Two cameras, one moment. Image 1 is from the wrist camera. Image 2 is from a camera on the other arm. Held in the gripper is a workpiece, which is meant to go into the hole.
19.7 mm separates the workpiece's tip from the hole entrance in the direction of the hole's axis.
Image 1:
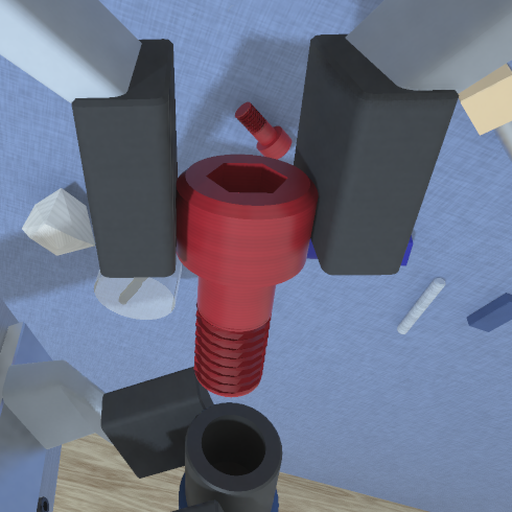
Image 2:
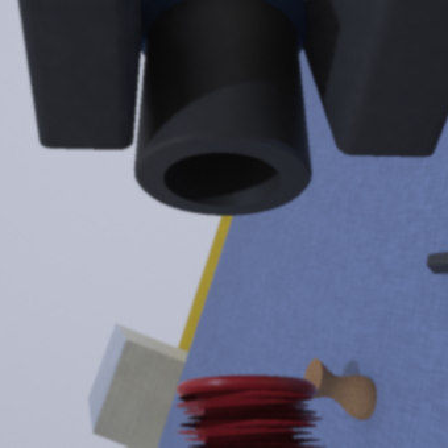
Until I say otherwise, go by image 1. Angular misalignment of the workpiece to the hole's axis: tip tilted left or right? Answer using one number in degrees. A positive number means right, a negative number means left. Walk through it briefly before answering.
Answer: Tip at [227, 370]
30 mm back along its center line: [242, 219]
If it were straight, that would be at [238, 226]
The difference has a component of 3.4 px right
At about 7.39 px/mm, that's 3.4 / 7.39 = 0.5 mm
Its tail end leans asin(0.5 / 30) = 1° that way, so its tip points left
Final answer: -1
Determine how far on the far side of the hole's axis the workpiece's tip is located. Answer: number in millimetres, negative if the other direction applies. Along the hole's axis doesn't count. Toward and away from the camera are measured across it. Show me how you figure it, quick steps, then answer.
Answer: Image 1: tip at [227, 370], hole at [233, 443]
Image 2: tip at [245, 384], hole at [221, 181]
Let g be the gap along the axis, d the offset away from image 1's camera, and s the offset to the right in image 1
s ≈ -2.1 mm
In image 1 it looks 11.1 mm out along the axis: 0.51 g + 0.86 d + 0.02 s = 11.1
In image 2 it looks 16.8 mm out along the axis: 0.89 g + 0.16 d + 0.43 s = 16.8
Solving: g = 19.7 mm, d = 1.3 mm
Final answer: +1.3
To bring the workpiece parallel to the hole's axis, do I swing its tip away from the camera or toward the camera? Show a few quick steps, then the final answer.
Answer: If it were straight, the workpiece would be seen about 39° from end-on
It's seen about 42° from end-on
Its tail end leans 42 - 39 = 3° away from the camera, so its tip points toward the camera
Final answer: Away
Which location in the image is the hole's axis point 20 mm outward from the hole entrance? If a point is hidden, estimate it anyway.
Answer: [239, 377]
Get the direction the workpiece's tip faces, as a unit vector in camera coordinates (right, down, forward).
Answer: [-0.01, 0.86, 0.51]
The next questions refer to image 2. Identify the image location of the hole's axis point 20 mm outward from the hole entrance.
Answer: [222, 390]
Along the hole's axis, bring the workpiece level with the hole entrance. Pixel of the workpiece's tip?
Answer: [239, 174]
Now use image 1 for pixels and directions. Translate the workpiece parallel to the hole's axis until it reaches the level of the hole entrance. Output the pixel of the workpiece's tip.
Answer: [223, 436]
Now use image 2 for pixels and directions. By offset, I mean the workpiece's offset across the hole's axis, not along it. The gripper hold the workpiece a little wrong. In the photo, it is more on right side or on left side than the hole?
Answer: Right side
